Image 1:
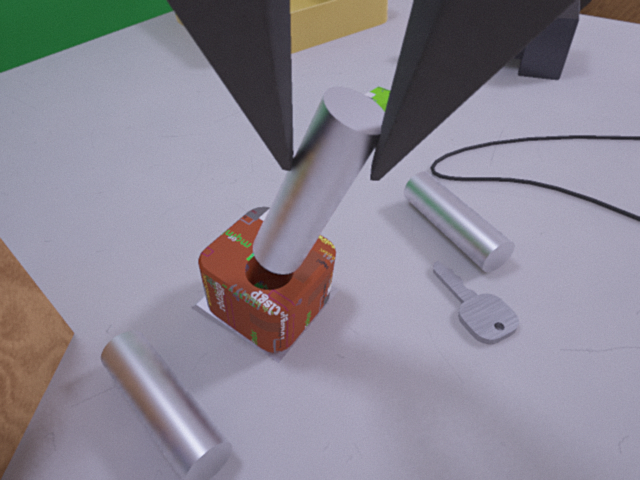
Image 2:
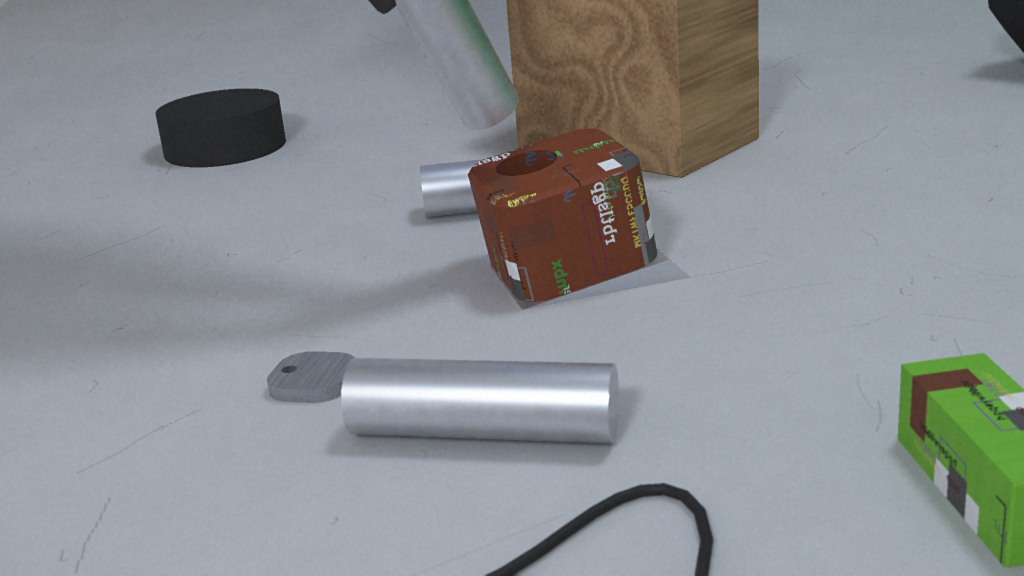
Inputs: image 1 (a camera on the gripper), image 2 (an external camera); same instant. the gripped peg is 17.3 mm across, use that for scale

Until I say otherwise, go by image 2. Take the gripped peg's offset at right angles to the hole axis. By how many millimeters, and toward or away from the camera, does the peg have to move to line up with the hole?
1.0 mm toward the camera.
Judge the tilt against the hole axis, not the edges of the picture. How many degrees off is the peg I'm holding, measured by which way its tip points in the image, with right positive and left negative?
13°
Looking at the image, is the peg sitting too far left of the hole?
Yes
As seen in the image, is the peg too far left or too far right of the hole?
Too far left
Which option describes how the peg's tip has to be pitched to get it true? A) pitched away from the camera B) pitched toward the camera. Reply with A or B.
B
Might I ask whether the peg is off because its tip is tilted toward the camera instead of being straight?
No
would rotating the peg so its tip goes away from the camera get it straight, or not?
no
